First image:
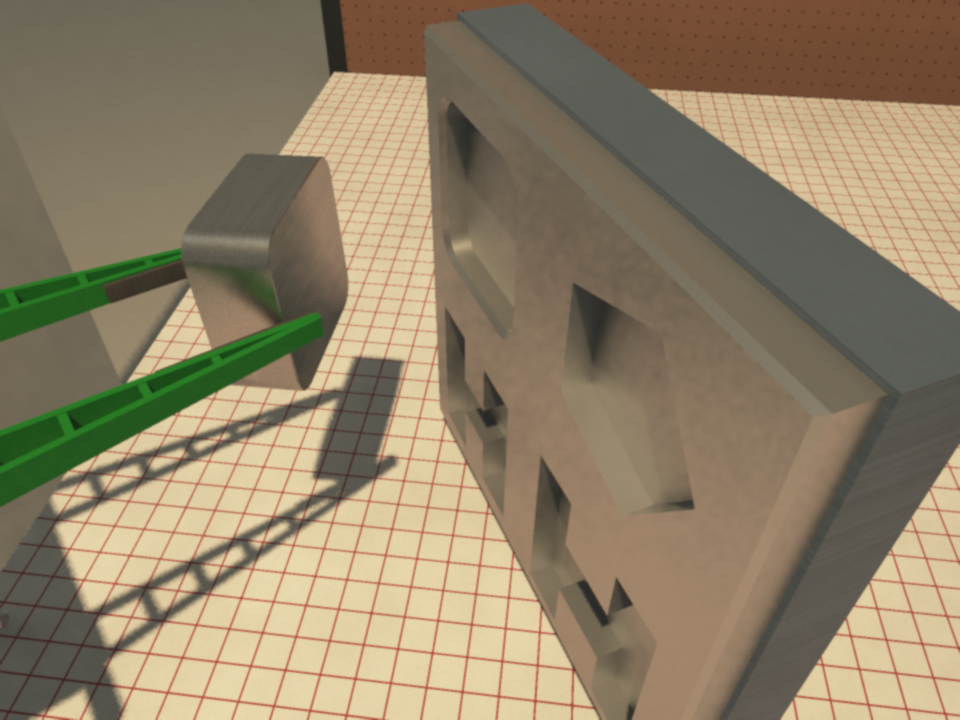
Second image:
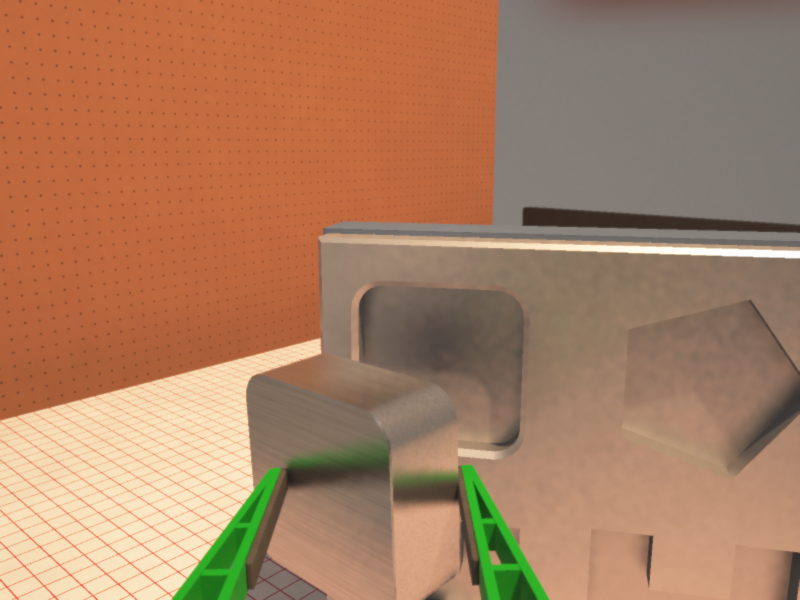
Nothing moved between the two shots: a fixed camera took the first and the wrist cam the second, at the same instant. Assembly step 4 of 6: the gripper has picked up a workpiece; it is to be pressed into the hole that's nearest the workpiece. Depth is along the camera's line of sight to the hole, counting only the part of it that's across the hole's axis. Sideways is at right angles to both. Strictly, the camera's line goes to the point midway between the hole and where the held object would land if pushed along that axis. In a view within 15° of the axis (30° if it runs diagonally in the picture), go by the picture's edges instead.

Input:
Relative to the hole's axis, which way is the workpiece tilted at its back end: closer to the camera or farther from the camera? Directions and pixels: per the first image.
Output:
Farther
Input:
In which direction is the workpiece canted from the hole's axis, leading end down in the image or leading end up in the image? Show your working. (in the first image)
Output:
Leading end at (315, 273)
20 mm back along its center line: (251, 269)
If it were straight, that would be at (247, 288)
The difference has a component of 17.7 px up in the image
At about 3.4 px/mm, that's 17.7 / 3.4 = 5.2 mm
Its back end leans asin(5.2 / 20) = 15° that way, so its leading end points down in the image
=> Down
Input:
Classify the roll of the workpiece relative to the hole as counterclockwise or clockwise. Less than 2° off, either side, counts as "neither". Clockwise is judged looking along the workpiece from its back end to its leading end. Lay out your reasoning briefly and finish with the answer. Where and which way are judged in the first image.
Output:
Across its leading end, its midline runs from (298, 191) to (329, 343)
Matched to the hole, that would run from (297, 192) to (329, 342)
So it's rolled about 1° counterclockwise
=> neither
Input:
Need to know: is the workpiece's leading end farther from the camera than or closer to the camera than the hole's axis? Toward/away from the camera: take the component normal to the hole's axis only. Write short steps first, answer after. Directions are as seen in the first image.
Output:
The first image: leading end at (315, 273), hole at (474, 219)
The second image: leading end at (381, 461), hole at (437, 370)
Let g be the gap along the axis, d the offset away from the first image's camera, and s the offset downward in the first image
s ≈ 5.5 mm
In the first image it looks 50.1 mm out along the axis: 0.95 g + 0.32 d = 50.1
In the second image it looks 29.4 mm out along the axis: 0.35 g + 0.84 d + 0.42 s = 29.4
Solving: g = 48.7 mm, d = 12.0 mm
=> Farther
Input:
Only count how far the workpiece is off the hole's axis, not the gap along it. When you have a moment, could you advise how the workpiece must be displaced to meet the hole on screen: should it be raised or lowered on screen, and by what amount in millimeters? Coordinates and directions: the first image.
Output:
Raised, 5.5 mm
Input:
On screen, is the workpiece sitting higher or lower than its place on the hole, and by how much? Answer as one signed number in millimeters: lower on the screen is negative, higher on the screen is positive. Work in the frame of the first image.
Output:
-5.5 mm
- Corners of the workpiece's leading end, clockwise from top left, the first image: (326, 146), (351, 293), (303, 403), (264, 246)
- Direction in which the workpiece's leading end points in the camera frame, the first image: [0.99, 0.07, -0.12]
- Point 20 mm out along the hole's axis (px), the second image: (425, 390)
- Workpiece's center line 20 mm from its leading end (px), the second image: (326, 488)
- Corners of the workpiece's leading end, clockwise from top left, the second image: (311, 347), (458, 389), (460, 590), (321, 517)
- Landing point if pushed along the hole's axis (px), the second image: (417, 400)
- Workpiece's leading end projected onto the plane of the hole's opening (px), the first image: (466, 239)
